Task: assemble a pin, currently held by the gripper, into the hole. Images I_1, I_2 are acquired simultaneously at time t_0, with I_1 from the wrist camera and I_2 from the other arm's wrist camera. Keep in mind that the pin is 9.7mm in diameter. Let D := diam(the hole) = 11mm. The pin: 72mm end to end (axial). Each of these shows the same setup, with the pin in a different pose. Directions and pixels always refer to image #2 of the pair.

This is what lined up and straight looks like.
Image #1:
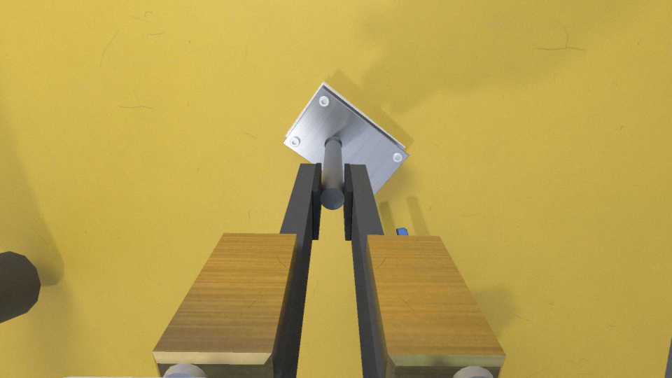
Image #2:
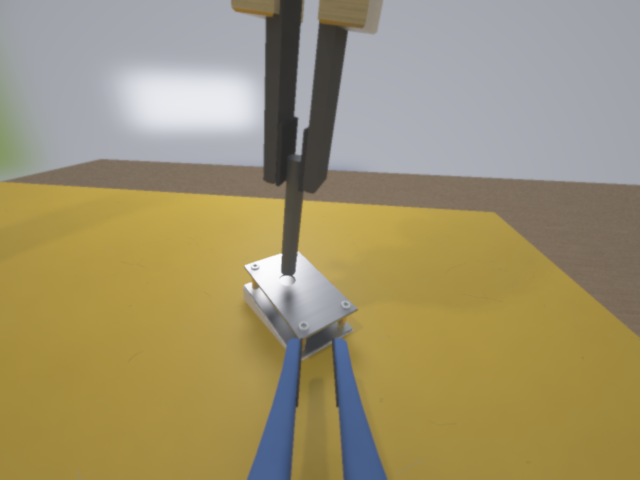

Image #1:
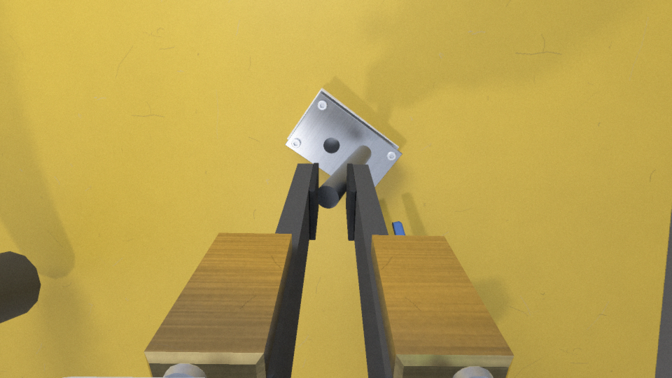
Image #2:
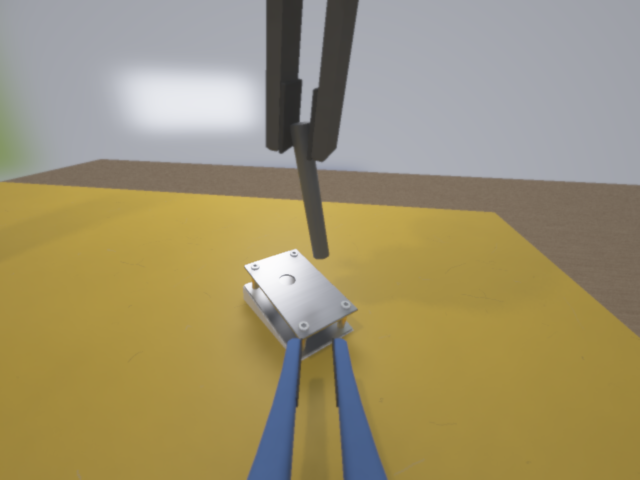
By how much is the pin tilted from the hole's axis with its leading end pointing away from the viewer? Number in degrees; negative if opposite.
-5
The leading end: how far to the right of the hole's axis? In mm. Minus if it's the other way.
19
